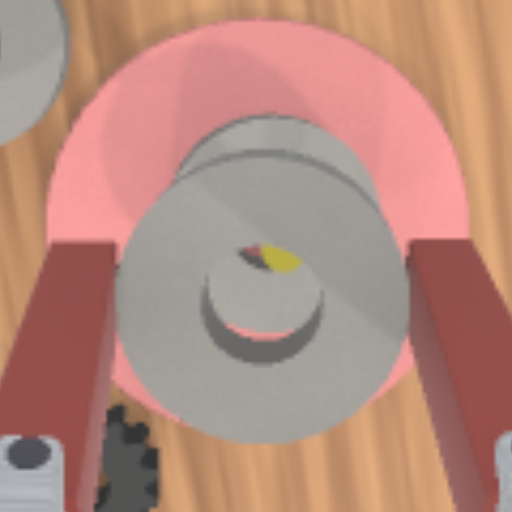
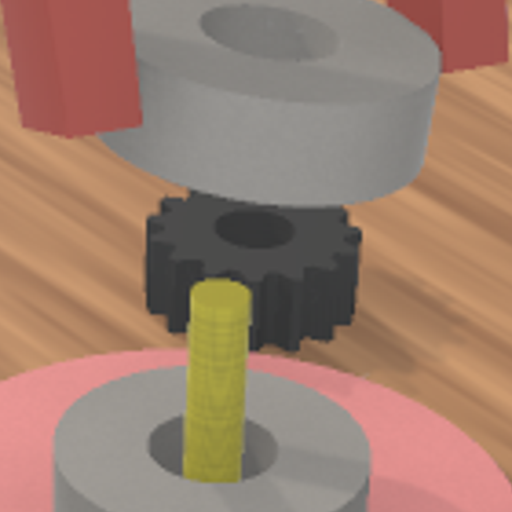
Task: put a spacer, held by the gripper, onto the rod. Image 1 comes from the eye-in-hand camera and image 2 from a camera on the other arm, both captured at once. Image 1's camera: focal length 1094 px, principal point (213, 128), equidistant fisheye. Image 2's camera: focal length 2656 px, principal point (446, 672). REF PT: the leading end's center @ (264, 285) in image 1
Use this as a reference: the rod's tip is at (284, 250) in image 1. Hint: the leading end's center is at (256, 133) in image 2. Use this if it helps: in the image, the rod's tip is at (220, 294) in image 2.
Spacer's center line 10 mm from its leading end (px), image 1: (262, 301)
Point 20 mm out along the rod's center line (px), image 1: (295, 275)
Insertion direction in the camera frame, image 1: [-0.02, -0.08, 1.00]
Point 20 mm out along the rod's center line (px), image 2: (228, 146)
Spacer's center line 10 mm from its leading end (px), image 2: (267, 54)
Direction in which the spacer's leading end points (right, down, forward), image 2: [-0.17, 0.82, 0.55]
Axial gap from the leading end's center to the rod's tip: 20.3 mm
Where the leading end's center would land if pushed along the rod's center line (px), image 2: (247, 281)
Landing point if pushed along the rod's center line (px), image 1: (256, 258)

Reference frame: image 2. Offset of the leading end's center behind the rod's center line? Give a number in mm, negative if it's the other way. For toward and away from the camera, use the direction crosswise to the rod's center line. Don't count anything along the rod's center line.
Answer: 3.6

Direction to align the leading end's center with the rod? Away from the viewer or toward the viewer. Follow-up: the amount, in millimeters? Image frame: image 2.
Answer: Toward, 3.6 mm

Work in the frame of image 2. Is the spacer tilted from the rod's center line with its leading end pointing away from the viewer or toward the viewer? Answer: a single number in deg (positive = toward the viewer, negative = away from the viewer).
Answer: 3

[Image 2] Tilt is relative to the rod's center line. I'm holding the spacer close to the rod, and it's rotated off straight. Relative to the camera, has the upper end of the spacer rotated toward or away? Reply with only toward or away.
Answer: away

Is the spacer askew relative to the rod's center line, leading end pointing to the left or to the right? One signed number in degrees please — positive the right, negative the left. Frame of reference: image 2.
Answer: -5

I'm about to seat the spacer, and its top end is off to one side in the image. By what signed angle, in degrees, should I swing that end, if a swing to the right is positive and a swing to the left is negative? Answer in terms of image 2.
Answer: -5°
